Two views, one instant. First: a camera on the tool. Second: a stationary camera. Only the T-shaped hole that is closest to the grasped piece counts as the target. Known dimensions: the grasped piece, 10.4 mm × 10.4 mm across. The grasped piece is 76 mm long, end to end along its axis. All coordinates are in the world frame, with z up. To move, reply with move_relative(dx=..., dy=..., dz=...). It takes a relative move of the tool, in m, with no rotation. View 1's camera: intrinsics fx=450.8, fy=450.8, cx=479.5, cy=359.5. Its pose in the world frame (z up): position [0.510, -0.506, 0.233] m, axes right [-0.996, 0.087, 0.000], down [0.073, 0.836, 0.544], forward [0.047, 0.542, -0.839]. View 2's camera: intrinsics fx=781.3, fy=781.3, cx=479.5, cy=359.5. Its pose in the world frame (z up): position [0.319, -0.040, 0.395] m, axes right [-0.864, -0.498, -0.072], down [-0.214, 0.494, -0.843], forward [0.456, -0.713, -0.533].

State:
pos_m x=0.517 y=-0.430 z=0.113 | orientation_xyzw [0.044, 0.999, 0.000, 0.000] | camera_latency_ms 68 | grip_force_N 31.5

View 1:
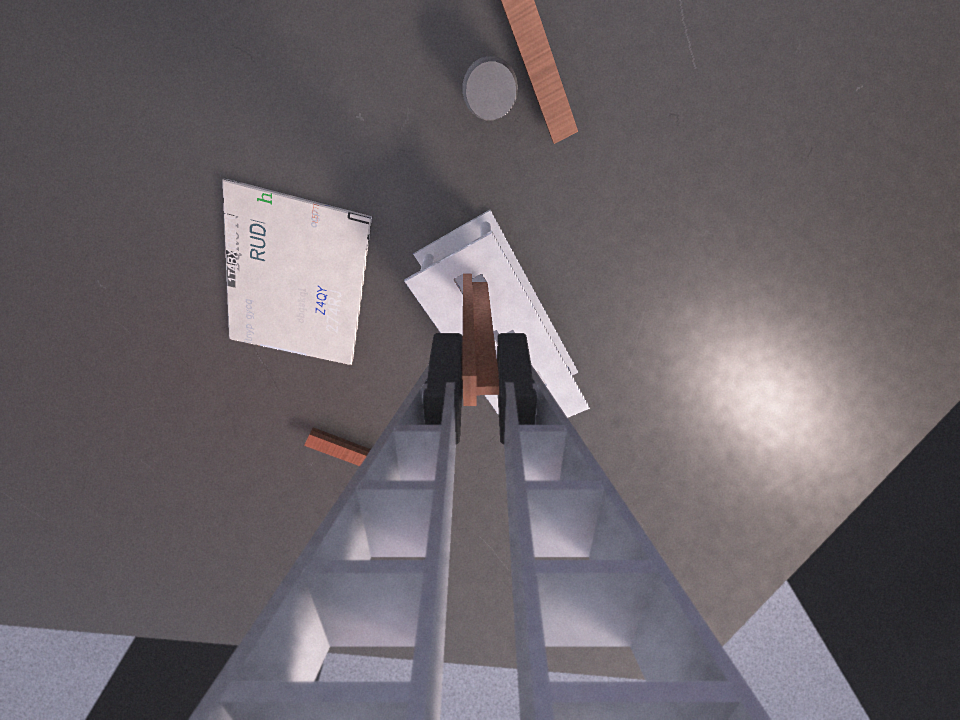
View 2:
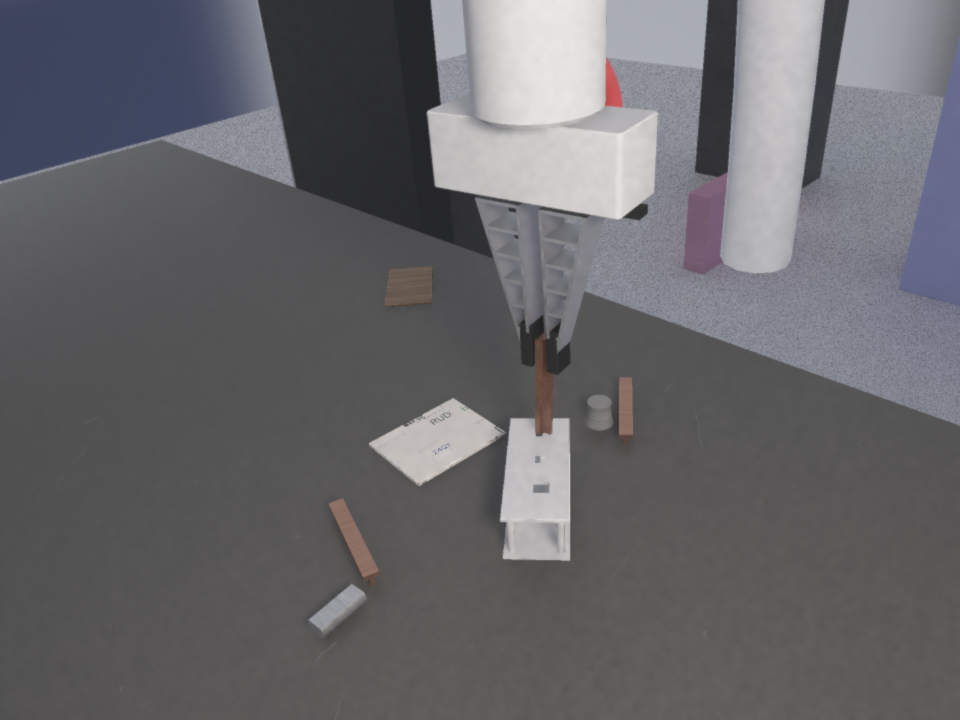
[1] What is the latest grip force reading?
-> 31.5 N
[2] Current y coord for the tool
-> -0.430 m
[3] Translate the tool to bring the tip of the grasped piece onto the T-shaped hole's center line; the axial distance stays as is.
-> move_relative(dx=0.001, dy=0.000, dz=0.000)
